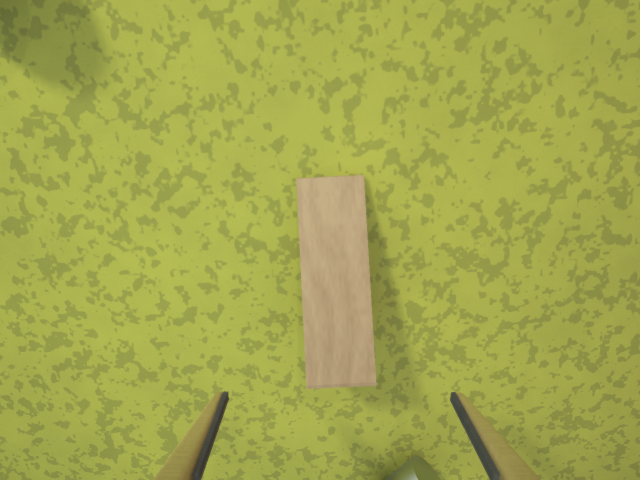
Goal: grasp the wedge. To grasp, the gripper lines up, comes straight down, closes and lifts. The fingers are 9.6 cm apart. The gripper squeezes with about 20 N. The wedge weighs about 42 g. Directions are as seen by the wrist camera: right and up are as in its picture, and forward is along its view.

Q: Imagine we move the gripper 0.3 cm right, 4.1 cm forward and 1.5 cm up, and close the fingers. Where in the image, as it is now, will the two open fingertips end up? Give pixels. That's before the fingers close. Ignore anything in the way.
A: (253, 333) and (426, 334)

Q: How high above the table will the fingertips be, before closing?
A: 1.2 cm

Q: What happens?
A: It's held firmly, and lifts cleanly.

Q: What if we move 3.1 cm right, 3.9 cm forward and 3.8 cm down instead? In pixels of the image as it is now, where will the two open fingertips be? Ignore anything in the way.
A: (305, 432) and (480, 433)
